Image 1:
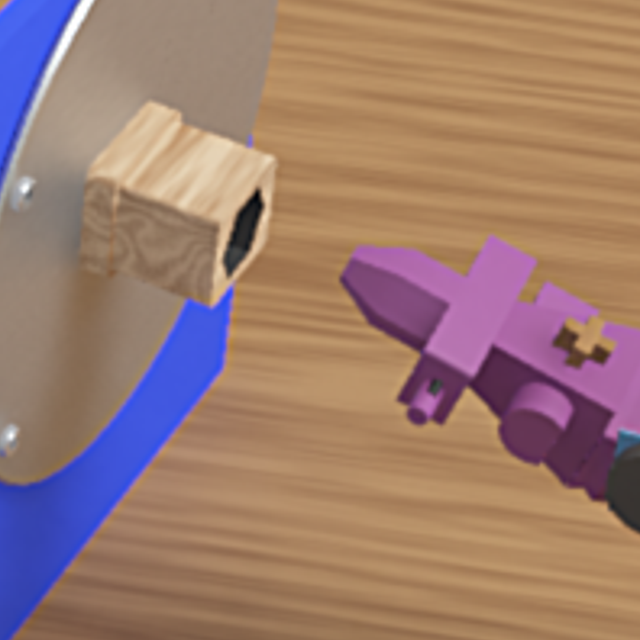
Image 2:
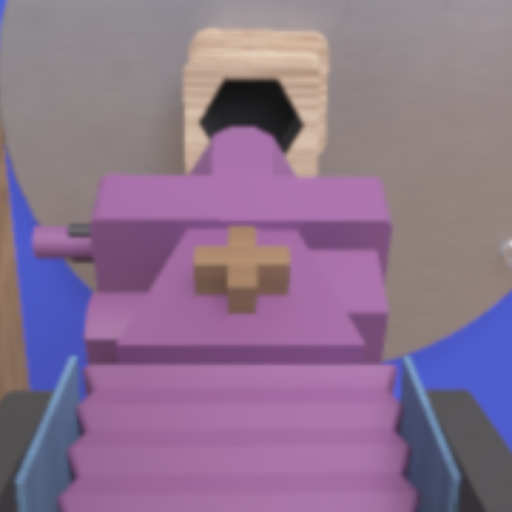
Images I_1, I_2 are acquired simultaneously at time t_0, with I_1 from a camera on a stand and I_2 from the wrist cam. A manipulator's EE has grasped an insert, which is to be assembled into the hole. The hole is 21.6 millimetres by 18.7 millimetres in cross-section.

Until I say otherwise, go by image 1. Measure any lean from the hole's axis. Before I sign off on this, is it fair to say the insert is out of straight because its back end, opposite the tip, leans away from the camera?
Yes
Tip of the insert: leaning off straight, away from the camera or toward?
Toward
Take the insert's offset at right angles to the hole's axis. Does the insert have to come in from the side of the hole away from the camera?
No
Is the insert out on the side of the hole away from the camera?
No
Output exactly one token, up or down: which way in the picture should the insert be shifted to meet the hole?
down
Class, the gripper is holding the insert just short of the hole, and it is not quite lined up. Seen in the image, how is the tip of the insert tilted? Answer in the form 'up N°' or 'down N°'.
up 8.8°
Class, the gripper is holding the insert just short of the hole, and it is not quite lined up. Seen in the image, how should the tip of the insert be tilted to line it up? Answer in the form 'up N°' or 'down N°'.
down 8.8°
